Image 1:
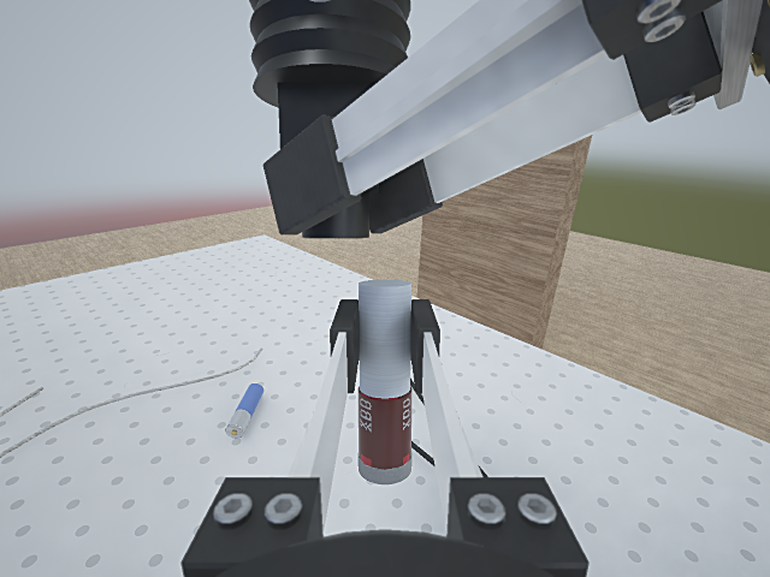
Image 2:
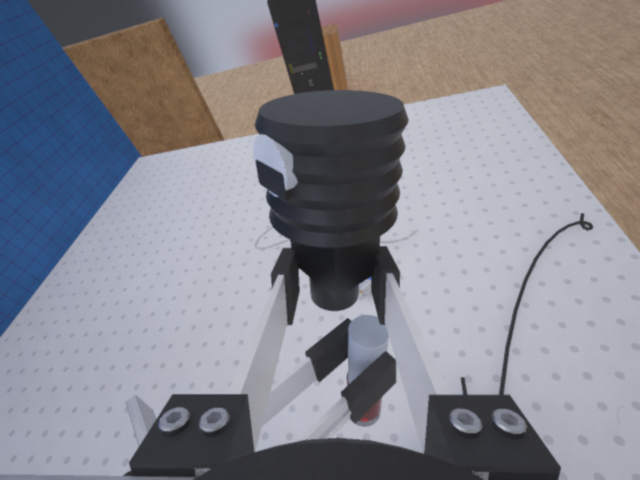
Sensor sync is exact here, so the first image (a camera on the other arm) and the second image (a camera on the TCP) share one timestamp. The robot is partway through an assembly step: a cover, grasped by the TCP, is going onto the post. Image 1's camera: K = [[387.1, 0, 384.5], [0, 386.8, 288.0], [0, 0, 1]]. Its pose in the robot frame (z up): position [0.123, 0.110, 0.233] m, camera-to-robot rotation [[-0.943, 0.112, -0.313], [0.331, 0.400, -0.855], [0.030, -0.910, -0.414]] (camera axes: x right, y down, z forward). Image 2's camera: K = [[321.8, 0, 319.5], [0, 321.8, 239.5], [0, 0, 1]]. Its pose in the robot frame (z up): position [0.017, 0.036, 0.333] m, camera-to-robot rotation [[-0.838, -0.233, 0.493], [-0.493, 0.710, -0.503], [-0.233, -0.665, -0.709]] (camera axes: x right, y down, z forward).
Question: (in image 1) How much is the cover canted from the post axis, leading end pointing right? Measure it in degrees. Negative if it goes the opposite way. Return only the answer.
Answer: 0

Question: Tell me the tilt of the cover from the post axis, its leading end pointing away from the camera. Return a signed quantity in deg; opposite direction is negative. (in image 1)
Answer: 0

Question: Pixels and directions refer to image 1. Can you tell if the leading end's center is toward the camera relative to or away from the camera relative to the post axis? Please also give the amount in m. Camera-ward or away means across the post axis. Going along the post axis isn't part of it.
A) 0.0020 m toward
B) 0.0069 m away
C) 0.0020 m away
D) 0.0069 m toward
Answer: D

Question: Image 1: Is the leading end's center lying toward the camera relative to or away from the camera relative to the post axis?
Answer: Toward

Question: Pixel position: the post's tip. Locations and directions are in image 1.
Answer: [384, 282]

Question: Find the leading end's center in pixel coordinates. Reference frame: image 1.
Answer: [336, 237]

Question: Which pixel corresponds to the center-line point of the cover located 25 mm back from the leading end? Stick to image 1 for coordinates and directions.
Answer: [334, 172]

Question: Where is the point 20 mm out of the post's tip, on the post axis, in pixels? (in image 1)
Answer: [384, 235]

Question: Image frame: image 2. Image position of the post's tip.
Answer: [368, 330]

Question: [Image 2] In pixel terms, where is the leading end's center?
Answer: [334, 293]

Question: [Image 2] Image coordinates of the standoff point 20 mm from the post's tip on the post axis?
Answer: [370, 305]

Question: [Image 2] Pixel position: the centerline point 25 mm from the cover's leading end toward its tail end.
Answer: [333, 257]

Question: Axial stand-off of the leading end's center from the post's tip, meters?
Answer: 0.0192 m

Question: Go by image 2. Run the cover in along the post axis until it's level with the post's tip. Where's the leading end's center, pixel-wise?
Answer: [335, 317]

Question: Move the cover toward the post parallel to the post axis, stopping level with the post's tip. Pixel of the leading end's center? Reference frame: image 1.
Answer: [337, 285]

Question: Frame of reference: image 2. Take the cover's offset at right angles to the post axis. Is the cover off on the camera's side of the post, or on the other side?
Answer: the other side

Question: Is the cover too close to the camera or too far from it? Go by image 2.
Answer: Too far
